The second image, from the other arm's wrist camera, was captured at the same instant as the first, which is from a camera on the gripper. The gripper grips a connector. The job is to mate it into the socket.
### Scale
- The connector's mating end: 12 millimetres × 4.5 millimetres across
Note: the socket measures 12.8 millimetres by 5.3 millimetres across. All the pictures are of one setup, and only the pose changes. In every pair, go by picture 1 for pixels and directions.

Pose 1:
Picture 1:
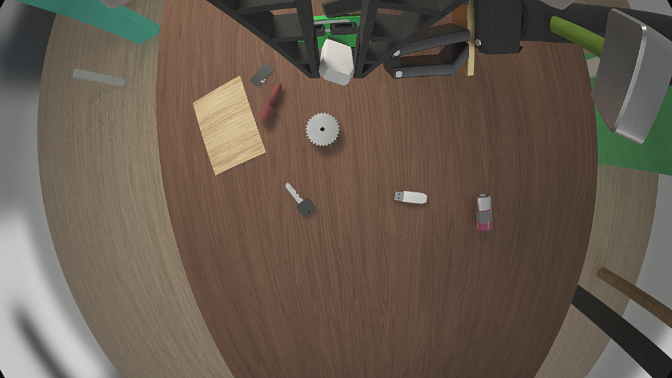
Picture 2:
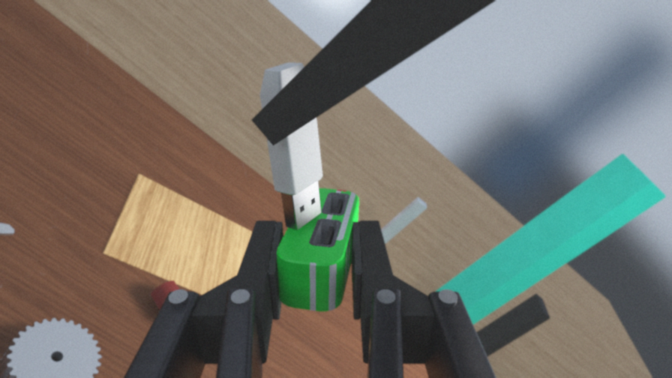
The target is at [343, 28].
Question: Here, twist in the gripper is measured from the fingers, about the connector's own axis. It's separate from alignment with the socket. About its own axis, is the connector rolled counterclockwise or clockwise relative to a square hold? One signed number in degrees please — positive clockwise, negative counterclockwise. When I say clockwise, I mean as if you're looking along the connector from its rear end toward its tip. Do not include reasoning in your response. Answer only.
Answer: 21.2
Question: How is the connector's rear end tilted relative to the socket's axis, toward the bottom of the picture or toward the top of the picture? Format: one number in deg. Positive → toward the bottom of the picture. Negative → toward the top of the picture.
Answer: 6.3

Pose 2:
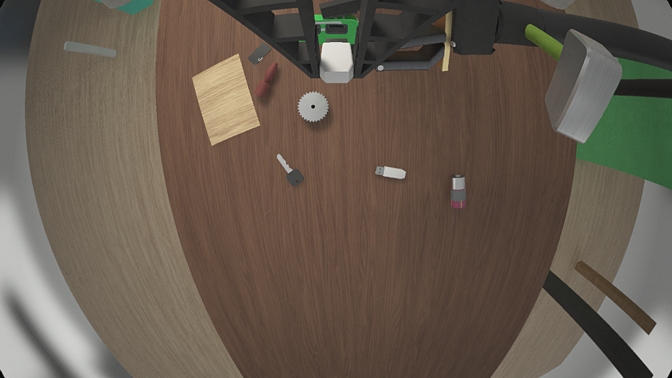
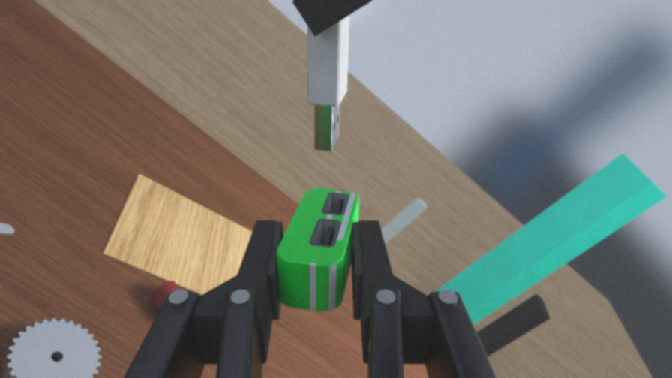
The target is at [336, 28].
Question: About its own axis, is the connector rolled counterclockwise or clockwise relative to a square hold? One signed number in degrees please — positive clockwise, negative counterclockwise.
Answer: 0.0
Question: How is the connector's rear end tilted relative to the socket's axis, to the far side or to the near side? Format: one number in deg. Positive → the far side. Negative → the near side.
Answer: 0.0
